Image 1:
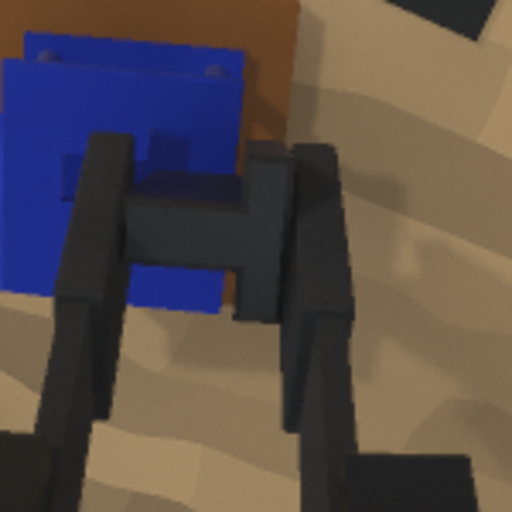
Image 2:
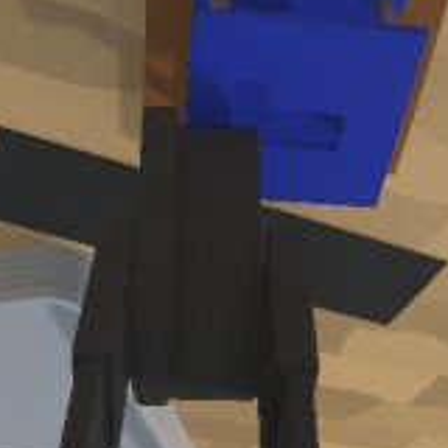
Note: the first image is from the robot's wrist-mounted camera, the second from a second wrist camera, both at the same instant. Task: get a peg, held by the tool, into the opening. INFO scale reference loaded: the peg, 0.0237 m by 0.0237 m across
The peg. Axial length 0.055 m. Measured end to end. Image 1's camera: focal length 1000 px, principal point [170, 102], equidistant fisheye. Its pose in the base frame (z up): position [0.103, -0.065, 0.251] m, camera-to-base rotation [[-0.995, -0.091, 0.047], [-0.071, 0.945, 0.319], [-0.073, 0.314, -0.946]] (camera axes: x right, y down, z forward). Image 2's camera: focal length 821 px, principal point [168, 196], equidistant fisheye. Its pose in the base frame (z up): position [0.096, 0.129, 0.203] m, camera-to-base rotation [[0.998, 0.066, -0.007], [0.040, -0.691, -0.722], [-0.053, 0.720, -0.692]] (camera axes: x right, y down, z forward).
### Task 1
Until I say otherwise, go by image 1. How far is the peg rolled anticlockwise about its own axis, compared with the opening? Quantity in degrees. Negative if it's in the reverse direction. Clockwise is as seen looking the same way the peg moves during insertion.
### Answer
1.7
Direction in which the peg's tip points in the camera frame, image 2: [0.03, -0.90, 0.43]
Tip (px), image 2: [200, 134]

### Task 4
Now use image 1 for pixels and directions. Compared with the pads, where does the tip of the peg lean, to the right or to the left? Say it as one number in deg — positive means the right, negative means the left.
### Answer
2.1

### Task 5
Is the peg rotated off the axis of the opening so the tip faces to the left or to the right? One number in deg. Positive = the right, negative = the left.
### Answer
3.5

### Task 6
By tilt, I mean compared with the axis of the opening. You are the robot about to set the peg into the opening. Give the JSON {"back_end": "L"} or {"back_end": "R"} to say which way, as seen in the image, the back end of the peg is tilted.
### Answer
{"back_end": "L"}

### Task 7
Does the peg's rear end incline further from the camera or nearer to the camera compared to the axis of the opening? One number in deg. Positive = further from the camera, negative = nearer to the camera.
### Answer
-17.9

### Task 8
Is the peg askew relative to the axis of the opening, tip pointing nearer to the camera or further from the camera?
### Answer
Further

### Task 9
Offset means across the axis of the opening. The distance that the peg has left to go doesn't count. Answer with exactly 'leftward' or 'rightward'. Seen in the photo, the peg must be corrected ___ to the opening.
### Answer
leftward

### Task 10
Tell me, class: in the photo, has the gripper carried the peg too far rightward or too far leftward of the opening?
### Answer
It has carried it too far rightward.
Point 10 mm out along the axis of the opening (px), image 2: [288, 161]
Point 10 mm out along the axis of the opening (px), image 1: [118, 204]
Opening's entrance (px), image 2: [286, 129]
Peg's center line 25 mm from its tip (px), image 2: [198, 244]
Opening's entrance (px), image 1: [124, 183]
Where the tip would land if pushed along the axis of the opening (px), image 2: [201, 124]
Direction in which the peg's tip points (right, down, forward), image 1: [0.08, 0.00, 1.00]
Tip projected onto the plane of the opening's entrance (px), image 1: [217, 191]
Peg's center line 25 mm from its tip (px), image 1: [211, 212]
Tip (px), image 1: [216, 198]
